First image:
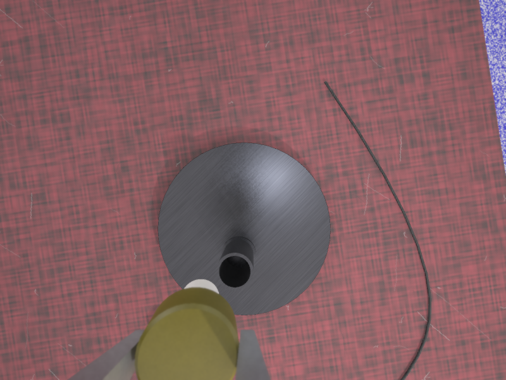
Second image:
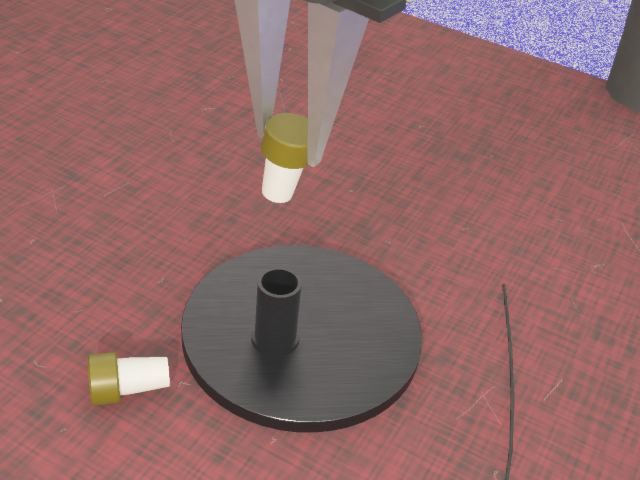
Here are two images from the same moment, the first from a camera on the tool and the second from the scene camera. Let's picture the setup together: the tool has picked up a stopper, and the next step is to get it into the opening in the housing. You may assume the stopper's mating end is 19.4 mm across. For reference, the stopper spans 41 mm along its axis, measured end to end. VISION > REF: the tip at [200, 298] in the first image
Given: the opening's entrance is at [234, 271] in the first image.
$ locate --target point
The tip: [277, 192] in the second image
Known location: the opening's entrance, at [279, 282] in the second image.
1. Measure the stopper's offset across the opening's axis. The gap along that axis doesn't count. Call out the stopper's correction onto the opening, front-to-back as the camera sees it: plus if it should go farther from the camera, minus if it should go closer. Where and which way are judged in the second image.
-12 mm

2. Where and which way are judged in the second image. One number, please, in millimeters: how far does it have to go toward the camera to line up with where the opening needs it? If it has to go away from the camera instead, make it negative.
+12 mm

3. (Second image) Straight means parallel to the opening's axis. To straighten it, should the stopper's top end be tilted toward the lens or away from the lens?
Away from the lens, 2 degrees.

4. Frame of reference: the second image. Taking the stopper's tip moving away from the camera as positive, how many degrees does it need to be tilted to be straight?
-2°

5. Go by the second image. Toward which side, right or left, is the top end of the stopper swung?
right

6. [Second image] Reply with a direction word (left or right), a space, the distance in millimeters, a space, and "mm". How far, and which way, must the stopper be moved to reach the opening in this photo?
right 5 mm
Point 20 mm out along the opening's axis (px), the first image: [232, 283]
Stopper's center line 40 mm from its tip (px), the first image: [188, 355]
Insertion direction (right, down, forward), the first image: [0.00, 0.00, 1.00]
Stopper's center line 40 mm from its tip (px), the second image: [293, 130]
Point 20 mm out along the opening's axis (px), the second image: [281, 254]
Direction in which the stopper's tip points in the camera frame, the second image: [-0.23, 0.71, 0.67]
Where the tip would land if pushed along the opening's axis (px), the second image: [271, 267]
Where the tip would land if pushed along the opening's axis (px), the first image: [217, 262]
